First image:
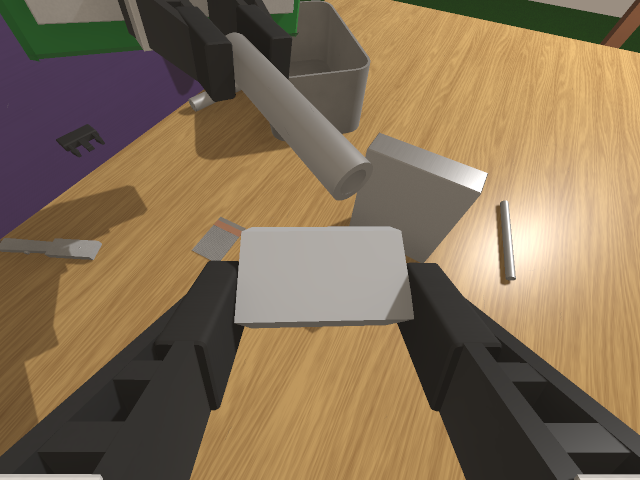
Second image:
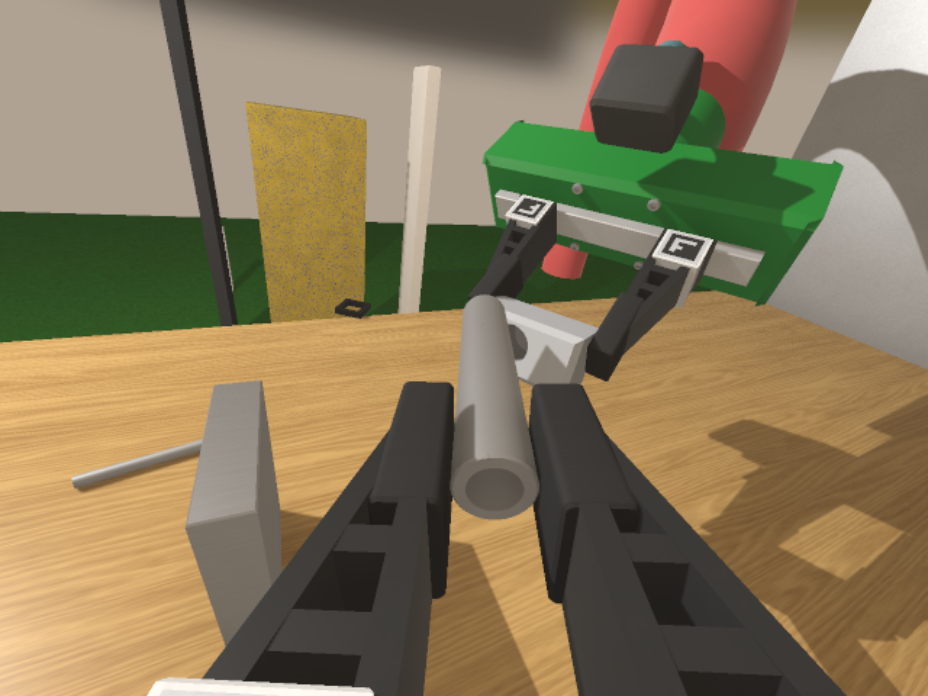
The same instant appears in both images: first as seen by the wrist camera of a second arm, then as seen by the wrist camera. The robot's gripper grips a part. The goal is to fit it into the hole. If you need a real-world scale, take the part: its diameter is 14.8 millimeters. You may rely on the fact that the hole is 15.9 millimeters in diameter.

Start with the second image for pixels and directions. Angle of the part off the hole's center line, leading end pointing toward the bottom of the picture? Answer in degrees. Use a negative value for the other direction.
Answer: -23
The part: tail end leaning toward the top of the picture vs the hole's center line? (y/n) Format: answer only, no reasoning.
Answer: no
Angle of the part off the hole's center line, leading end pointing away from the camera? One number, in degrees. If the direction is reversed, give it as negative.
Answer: +24
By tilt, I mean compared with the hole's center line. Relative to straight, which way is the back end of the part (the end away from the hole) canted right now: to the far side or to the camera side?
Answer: Camera side
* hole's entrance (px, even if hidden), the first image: (330, 238)
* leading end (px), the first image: (353, 182)
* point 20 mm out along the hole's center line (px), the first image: (327, 184)
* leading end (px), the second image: (484, 314)
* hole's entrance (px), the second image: (508, 344)
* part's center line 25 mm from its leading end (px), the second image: (486, 346)
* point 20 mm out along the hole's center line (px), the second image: (482, 355)
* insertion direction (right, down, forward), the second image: [0.55, -0.19, 0.82]
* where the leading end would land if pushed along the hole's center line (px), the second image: (501, 310)
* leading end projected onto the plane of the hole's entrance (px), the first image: (357, 223)
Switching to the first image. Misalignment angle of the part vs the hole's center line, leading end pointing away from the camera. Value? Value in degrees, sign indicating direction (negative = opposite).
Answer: 0
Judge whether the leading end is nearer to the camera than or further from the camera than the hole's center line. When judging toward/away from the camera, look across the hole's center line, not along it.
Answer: nearer
